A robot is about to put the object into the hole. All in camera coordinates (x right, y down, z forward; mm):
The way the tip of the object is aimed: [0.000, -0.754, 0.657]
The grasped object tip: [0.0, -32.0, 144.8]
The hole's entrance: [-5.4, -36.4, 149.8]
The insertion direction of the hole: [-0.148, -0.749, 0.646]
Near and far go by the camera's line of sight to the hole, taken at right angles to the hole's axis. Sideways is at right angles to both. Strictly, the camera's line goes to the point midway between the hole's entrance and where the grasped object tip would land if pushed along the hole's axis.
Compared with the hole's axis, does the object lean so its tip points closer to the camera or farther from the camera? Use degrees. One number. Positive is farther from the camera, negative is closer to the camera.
1.8

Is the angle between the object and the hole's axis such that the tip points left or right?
Right

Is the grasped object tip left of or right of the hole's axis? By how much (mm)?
Right, 4.5 mm

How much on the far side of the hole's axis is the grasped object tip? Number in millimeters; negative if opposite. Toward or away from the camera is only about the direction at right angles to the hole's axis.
-0.2
